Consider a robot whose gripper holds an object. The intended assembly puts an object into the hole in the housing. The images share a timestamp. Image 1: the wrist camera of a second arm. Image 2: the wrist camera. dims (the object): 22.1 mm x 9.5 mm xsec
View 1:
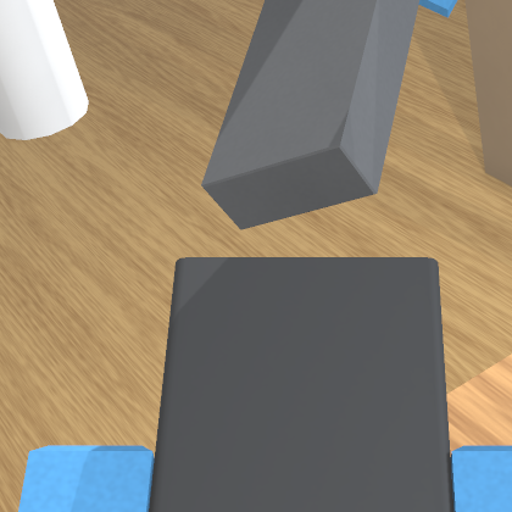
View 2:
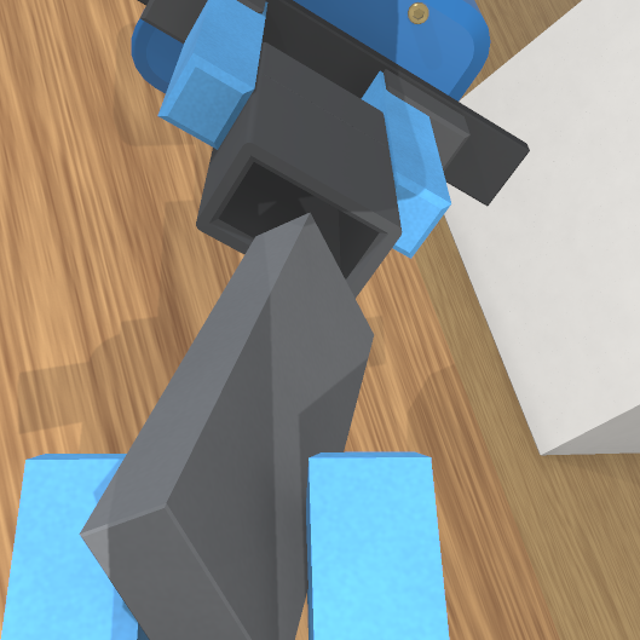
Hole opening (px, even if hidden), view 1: x=308, y=303
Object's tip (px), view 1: x=287, y=190
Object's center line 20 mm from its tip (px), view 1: x=316, y=87
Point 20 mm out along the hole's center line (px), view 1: x=311, y=182
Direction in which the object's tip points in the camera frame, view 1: [-0.18, 0.80, -0.57]
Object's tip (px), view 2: x=315, y=285
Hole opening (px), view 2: x=298, y=228
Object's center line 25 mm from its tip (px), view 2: x=286, y=357
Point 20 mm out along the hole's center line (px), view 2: x=297, y=284
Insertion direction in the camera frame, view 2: [0.03, -0.50, 0.86]
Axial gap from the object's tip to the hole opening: 18 mm
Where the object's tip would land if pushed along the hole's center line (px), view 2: x=315, y=235
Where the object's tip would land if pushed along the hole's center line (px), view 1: x=283, y=301

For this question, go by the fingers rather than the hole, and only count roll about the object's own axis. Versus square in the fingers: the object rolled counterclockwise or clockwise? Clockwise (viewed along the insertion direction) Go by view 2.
Counterclockwise

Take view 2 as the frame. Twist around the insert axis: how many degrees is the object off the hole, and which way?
31°, clockwise

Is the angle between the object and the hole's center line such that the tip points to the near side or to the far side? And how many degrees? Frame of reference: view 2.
Far side, 5°

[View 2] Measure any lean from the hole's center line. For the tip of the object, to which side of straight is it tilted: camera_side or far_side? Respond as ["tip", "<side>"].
["tip", "far_side"]

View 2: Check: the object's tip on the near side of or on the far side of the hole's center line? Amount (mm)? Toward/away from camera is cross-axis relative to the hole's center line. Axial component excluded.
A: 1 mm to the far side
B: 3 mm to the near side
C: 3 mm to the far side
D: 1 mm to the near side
A

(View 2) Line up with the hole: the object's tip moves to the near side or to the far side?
Near side

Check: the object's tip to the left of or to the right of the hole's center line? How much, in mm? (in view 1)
Left, 3 mm

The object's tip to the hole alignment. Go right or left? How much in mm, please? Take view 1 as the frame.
Right, 3 mm

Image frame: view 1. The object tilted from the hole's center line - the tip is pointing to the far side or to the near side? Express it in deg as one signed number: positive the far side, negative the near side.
0
